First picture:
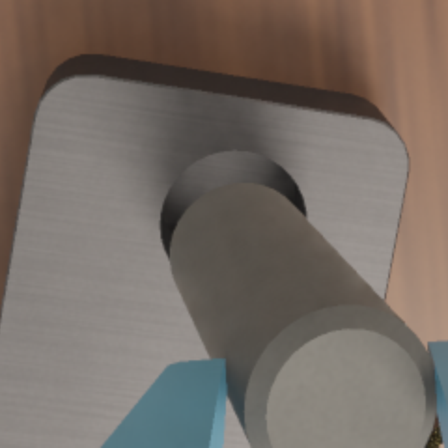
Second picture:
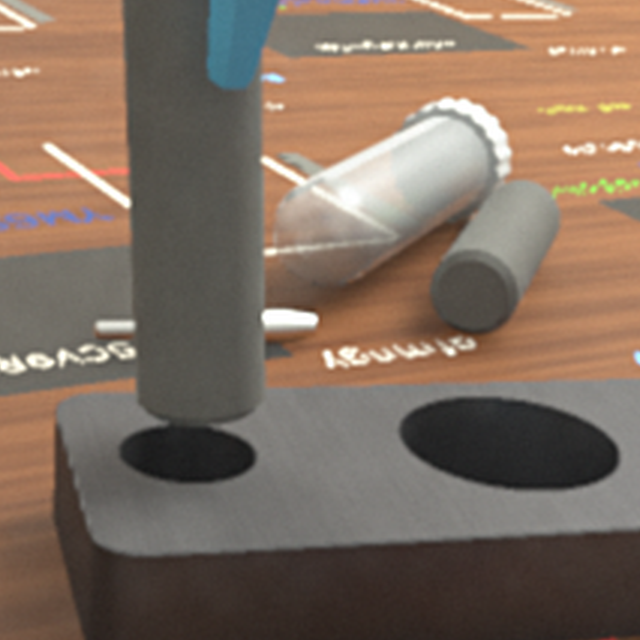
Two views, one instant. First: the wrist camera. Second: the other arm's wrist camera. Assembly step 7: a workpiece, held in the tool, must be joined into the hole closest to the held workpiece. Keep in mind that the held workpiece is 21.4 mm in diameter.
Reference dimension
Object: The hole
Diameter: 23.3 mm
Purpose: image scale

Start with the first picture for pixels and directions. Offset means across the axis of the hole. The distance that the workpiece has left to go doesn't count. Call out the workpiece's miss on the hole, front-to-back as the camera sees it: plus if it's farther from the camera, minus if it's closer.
+2 mm
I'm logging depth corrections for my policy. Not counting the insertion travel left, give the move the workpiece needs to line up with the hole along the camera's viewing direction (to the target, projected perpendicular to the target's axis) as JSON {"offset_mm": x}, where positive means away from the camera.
{"offset_mm": -2}
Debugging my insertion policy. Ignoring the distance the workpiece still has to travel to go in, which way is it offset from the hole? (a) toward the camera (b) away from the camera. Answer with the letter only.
b
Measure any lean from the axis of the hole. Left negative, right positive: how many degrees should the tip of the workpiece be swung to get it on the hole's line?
6°
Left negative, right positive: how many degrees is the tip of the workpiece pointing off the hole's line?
-6°
